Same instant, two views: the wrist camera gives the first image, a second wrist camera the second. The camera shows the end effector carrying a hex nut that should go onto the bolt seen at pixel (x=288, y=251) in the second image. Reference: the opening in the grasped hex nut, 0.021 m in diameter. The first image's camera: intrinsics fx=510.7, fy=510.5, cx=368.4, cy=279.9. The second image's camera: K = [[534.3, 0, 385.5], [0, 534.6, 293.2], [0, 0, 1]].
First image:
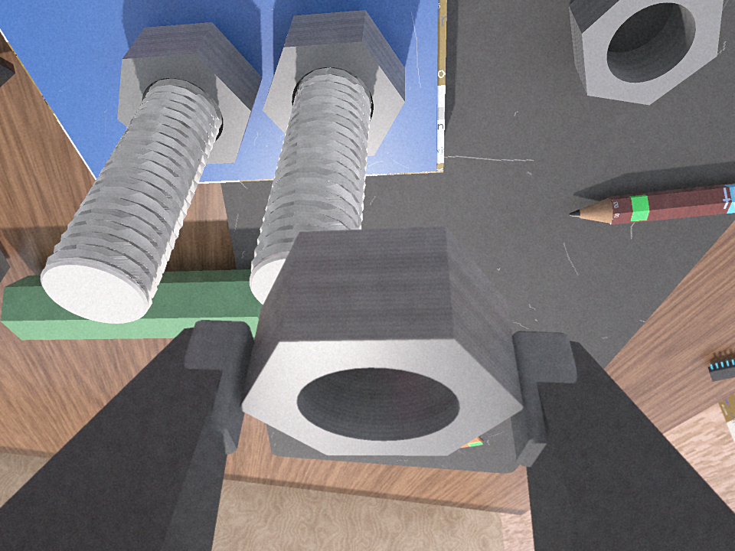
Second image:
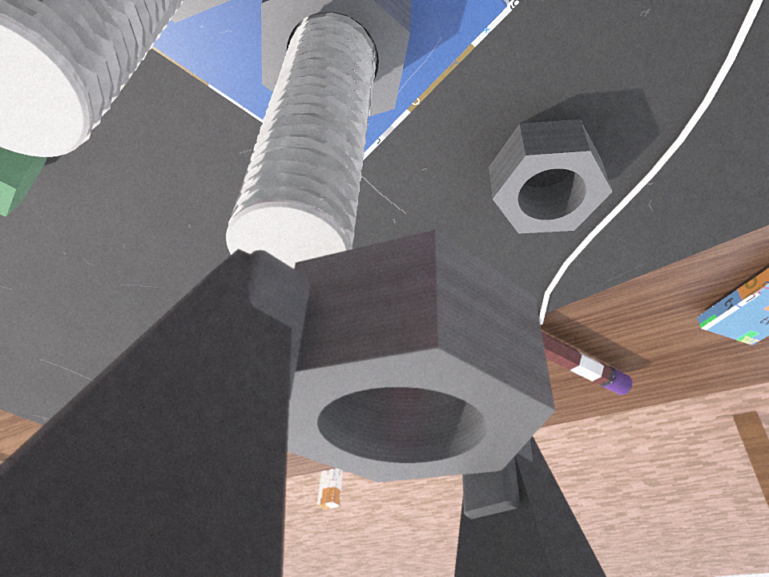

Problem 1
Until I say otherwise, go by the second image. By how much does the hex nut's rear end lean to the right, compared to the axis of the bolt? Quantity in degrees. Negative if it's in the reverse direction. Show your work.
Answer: Leading end at (404,319)
10 mm back along its center line: (402,380)
If it were straight, that would be at (402,380)
The difference has a component of 0.6 px to the right
At about 7.5 px/mm, that's 0.6 / 7.5 = 0.1 mm
Its rear end leans asin(0.1 / 10) = 1° that way, so its leading end points to the left
Answer: 1

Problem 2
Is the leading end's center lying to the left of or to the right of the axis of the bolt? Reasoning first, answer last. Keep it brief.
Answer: Leading end at (404,319), bolt at (288,251)
Gap along the axis ≈ 10.5 mm
Pushed straight on, it lands at (406,266)
Its miss has a component of 118.8 px to the right
Scale that way ≈ 6.44 px/mm
Offset = 118.8 / 6.44 = 18.4 mm
Answer: right
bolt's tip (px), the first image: (302,291)
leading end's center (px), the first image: (381,303)
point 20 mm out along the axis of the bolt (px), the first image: (285,392)
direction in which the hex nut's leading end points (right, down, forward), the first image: [0.04, -0.77, 0.64]
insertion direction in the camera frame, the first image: [0.05, -0.77, 0.63]
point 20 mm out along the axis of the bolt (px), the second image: (262,361)
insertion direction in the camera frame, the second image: [0.05, -0.77, 0.64]
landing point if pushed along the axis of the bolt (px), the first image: (383,252)
